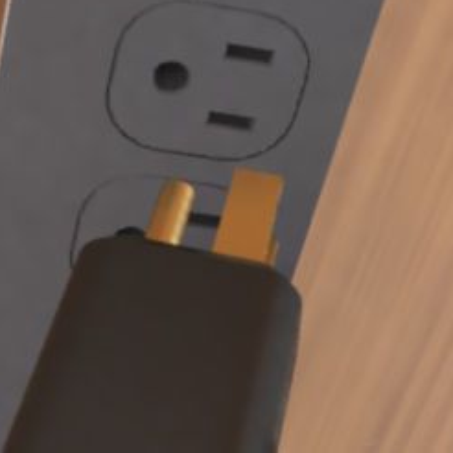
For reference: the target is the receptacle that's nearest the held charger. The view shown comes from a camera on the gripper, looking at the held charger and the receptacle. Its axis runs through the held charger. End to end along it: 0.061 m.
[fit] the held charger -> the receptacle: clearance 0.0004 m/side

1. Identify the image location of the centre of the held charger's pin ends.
[220, 197]
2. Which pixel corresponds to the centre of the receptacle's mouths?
[207, 83]
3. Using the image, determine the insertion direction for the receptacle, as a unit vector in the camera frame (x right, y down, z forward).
[-0.05, -0.45, 0.89]
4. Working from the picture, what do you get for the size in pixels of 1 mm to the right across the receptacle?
6.4
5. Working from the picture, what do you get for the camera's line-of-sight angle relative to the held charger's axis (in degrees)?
51
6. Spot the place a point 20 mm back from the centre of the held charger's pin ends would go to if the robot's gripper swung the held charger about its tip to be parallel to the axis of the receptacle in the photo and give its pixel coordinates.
[232, 301]
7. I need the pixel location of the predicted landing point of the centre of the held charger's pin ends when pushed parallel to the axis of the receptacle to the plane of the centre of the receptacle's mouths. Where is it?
[208, 82]
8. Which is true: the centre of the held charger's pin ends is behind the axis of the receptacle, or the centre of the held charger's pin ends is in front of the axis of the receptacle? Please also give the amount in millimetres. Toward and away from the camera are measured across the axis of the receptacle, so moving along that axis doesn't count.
0.1 mm in front
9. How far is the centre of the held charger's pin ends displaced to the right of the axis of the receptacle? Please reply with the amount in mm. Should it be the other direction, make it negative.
0.1
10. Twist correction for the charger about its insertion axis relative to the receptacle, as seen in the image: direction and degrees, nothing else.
clockwise 11°
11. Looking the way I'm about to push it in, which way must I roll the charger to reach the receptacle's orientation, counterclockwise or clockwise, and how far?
Clockwise, 11°.
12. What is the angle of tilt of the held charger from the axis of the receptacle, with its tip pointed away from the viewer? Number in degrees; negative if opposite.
-11
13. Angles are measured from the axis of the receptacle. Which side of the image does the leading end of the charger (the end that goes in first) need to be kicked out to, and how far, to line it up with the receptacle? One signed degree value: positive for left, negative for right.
18°
